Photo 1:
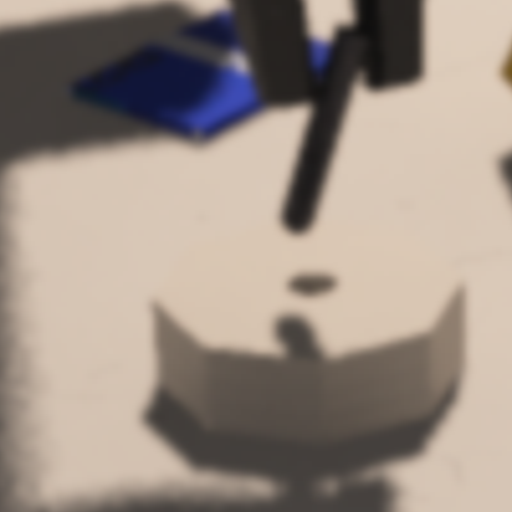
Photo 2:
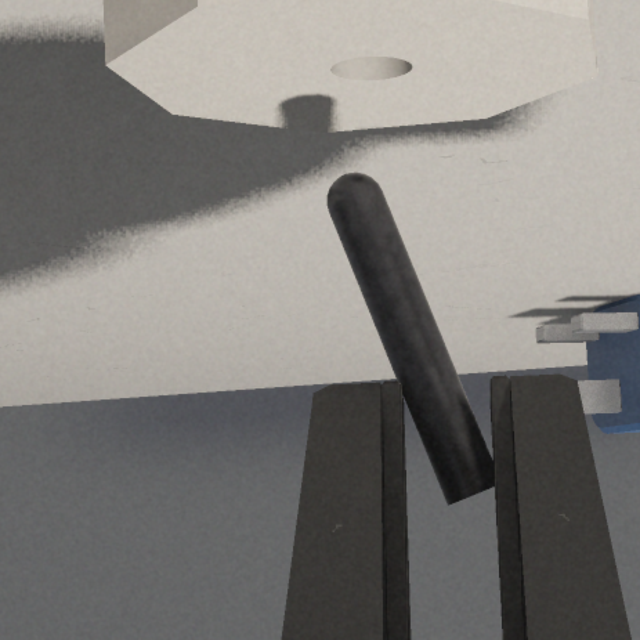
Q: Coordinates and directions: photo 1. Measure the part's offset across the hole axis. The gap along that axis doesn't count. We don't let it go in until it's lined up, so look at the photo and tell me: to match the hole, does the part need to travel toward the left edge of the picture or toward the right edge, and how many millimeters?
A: Toward the right edge, 2.1 mm

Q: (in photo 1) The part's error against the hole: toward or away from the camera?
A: Toward

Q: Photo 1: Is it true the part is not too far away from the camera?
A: Yes

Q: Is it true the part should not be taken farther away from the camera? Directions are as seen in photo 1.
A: No

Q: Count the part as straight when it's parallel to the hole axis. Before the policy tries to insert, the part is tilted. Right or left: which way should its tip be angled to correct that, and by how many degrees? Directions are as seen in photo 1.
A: Right, 18.1 degrees

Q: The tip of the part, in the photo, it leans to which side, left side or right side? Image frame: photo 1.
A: left

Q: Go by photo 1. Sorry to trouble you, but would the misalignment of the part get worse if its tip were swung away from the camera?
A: No

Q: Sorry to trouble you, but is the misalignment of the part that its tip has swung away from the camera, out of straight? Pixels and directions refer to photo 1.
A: No

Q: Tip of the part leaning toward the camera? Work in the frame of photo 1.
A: Yes
